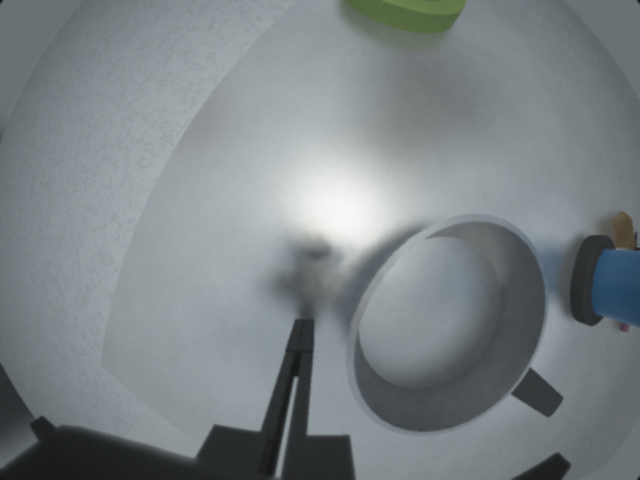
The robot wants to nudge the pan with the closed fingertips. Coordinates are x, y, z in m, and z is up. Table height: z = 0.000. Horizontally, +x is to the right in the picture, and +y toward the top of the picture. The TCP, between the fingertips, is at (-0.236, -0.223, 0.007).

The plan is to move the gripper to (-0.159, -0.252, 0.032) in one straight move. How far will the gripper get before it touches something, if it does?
About 0.018 m

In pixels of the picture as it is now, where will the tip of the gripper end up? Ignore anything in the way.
(440, 385)

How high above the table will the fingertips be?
0.032 m

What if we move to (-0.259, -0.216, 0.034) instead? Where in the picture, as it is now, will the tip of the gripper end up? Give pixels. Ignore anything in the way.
(250, 335)

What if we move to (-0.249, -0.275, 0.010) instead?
(286, 402)
